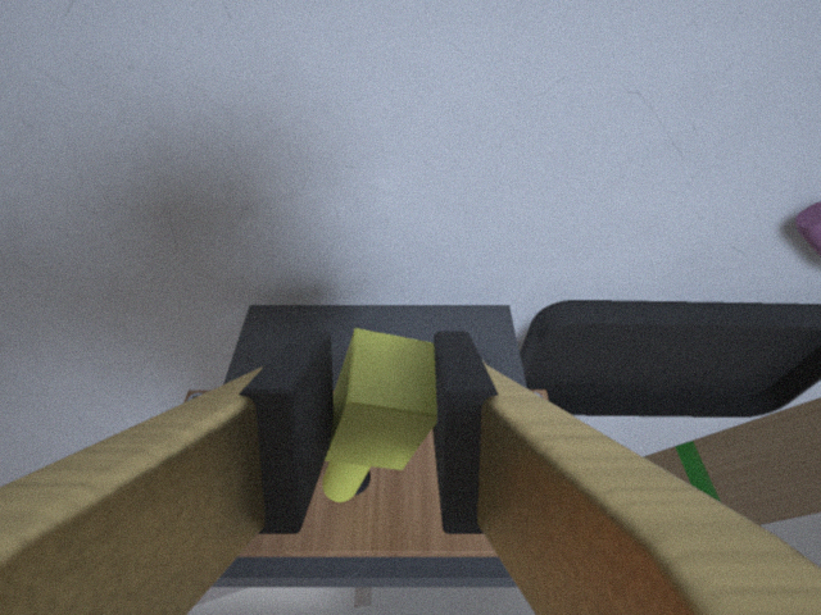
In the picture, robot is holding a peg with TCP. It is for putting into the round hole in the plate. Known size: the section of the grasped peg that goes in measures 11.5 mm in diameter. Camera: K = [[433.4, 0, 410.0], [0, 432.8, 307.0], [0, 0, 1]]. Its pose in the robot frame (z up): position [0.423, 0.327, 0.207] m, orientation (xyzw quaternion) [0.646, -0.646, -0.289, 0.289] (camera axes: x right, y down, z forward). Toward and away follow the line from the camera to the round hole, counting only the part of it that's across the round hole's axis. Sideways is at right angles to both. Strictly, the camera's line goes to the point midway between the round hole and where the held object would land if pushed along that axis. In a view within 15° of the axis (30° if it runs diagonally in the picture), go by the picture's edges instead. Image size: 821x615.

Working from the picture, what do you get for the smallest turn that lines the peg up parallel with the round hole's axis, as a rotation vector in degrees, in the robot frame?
[0, -1, 17]
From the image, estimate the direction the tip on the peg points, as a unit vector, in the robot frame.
[-0.96, 0.29, 0.01]
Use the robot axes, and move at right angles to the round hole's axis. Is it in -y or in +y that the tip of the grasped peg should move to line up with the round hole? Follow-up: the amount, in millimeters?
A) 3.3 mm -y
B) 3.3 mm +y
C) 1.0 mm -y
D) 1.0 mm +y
A
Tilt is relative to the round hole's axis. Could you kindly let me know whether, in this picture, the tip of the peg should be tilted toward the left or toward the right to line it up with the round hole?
The tip should be tilted toward the right.
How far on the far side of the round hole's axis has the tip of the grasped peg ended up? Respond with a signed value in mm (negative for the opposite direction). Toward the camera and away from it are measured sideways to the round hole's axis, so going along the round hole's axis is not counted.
-2.8
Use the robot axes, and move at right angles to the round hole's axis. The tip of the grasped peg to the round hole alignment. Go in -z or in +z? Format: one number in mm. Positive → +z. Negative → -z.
-4.4
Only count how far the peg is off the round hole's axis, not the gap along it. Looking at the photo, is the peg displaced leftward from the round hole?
Yes
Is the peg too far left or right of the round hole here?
left
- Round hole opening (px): (353, 477)
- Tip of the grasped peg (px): (340, 483)
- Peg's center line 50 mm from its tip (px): (376, 408)
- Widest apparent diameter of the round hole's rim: 36 px
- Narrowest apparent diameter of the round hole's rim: 33 px
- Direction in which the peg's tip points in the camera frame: [-0.29, 0.65, 0.71]
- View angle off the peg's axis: 22 degrees
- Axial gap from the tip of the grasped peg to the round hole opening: 6.9 mm
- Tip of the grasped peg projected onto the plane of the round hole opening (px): (342, 490)
